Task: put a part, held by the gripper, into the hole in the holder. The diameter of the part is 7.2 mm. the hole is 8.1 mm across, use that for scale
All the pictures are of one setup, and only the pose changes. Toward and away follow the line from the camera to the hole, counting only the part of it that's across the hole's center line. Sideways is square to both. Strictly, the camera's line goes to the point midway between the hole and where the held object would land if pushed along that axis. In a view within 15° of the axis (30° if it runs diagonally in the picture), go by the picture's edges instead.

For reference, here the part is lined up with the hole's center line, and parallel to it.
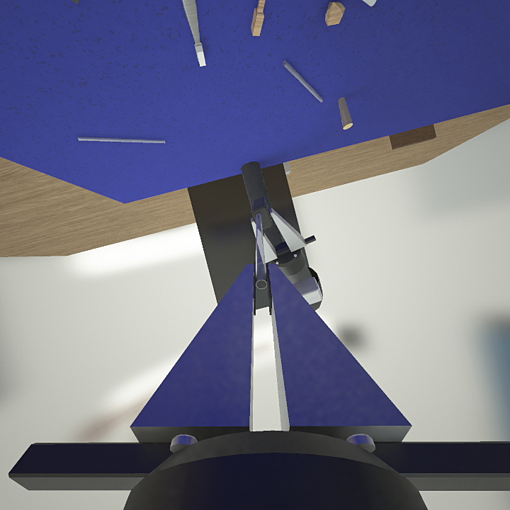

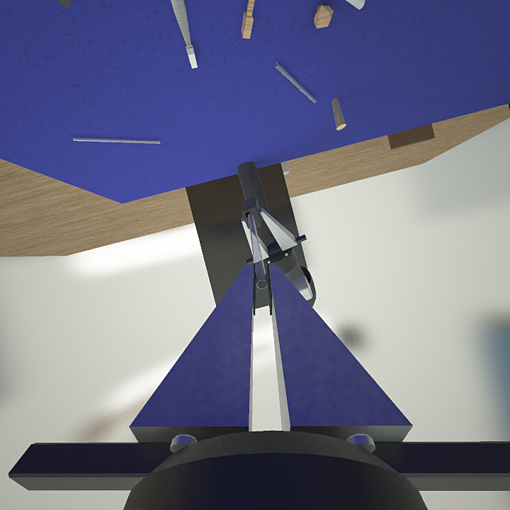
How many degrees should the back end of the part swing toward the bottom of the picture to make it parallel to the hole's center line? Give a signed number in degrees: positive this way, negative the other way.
0

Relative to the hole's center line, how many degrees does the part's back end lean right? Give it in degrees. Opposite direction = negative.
+4

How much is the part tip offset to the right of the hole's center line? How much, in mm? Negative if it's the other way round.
+3.8
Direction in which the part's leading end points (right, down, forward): [-0.06, -0.44, 0.90]

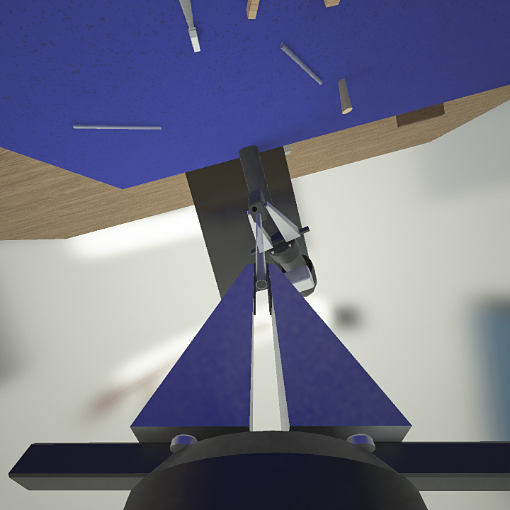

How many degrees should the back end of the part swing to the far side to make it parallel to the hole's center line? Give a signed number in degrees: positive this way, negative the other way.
+5

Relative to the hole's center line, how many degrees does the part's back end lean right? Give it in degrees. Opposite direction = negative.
0

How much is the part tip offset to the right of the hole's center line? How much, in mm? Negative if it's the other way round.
+5.9
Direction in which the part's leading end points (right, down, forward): [0.01, -0.44, 0.90]

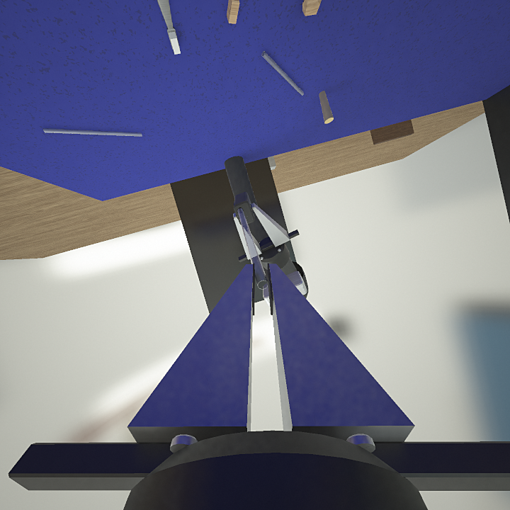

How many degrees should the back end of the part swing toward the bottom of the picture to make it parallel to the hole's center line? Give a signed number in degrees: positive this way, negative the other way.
-2

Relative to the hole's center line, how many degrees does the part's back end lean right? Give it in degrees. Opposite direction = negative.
+5

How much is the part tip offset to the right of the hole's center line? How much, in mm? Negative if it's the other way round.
-0.1
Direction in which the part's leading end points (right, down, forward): [-0.15, -0.48, 0.86]

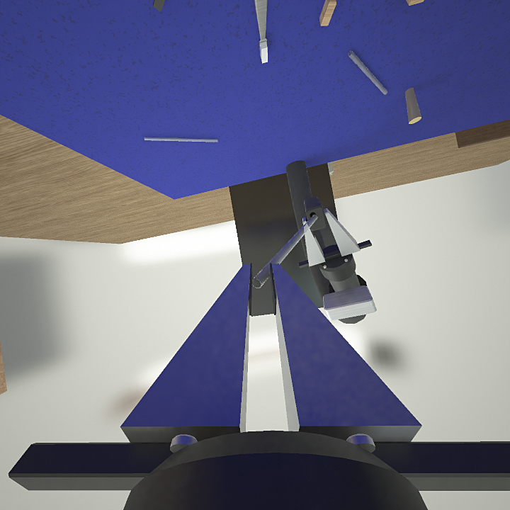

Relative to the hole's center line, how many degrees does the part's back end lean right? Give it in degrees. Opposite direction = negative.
-16

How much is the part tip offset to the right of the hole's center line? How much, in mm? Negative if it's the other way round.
+1.4
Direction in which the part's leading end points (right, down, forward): [0.47, -0.40, 0.79]

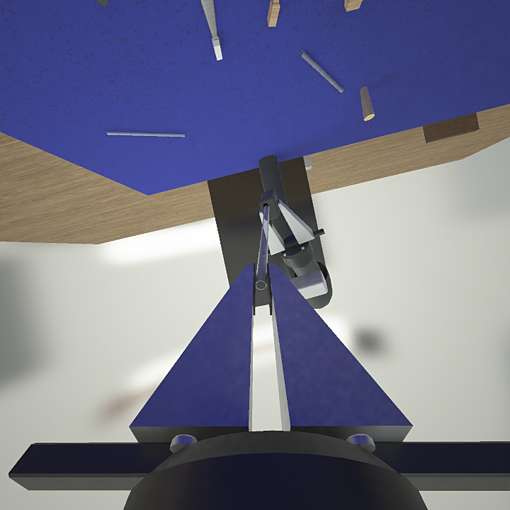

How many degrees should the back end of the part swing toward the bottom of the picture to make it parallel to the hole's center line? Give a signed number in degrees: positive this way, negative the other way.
-3

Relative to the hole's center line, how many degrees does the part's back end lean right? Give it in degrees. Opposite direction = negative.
+2

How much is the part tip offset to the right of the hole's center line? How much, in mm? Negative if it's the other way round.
+2.3
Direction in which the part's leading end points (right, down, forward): [0.08, -0.50, 0.86]

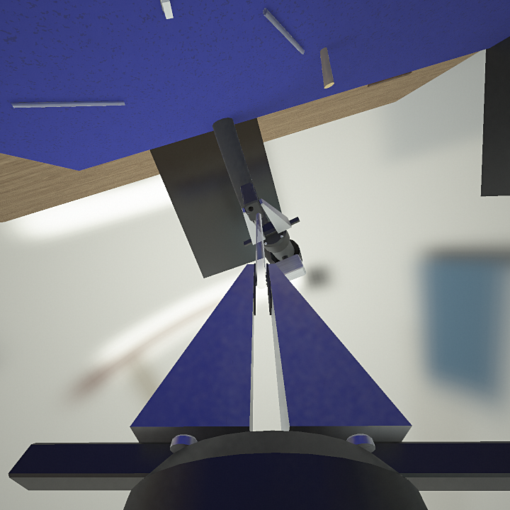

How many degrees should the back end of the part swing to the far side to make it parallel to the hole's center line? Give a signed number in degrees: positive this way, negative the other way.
+16

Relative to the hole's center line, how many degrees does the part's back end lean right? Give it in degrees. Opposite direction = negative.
-4

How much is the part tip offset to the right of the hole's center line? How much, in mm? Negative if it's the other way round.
+7.7
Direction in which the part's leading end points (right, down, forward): [0.01, -0.44, 0.90]

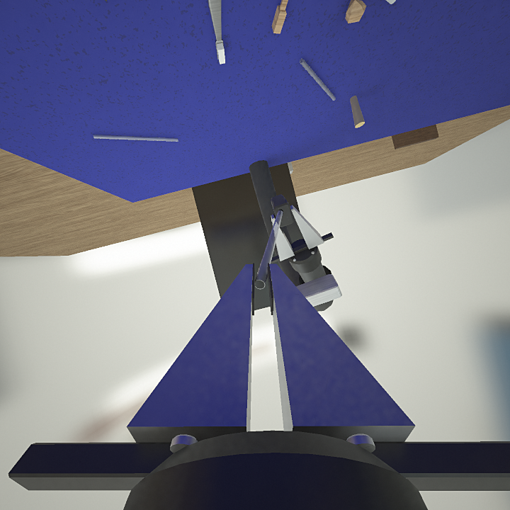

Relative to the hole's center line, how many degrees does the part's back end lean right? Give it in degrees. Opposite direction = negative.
-10

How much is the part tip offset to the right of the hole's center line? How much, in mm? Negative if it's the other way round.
-0.8
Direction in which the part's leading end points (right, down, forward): [0.19, -0.46, 0.87]
